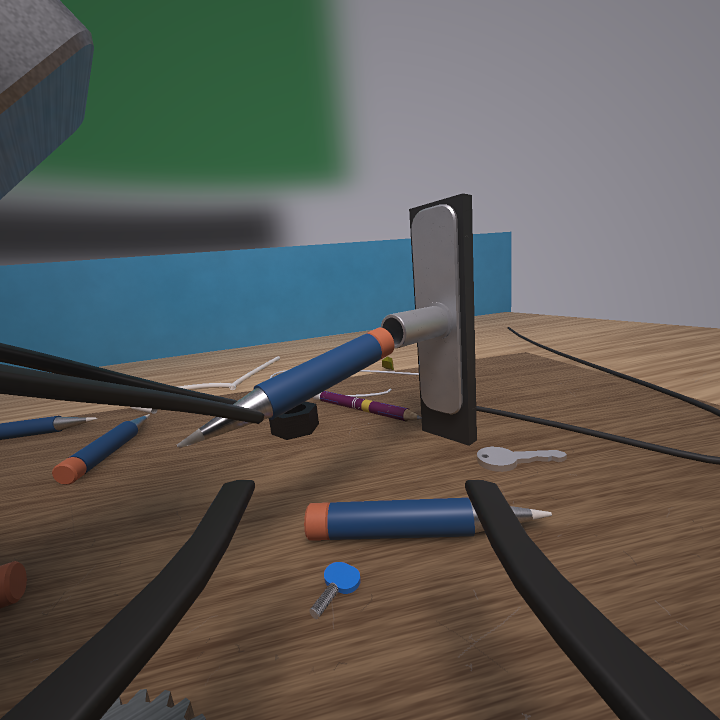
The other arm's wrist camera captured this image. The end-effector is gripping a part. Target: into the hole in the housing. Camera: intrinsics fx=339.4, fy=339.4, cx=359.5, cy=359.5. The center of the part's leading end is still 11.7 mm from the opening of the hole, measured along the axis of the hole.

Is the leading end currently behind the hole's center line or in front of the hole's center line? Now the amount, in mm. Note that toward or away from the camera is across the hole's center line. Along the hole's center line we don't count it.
in front, 4.6 mm

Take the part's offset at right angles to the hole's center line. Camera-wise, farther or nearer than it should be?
Nearer

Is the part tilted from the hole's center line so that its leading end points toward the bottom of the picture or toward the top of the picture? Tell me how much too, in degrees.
up, 9 degrees

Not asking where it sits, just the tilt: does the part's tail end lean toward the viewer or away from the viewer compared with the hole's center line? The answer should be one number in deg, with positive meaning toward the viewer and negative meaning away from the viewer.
-2

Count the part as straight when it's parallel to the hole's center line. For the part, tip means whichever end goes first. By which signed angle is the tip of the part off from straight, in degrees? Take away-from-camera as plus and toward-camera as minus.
-2°

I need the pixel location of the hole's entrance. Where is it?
(392, 331)

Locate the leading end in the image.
(384, 340)

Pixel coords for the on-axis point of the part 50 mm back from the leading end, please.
(303, 382)

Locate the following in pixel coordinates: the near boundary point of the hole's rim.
(402, 329)

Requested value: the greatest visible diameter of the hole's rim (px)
28 px

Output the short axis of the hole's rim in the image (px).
20 px

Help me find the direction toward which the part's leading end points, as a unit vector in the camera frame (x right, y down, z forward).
[0.71, -0.38, 0.59]

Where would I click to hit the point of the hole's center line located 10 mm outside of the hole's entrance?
(379, 334)

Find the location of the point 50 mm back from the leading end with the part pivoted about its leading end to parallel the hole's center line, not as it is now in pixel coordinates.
(298, 363)

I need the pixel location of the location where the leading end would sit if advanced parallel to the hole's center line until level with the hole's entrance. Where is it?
(400, 336)

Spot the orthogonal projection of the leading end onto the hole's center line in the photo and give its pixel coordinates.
(376, 335)

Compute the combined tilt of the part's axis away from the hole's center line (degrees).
10 degrees
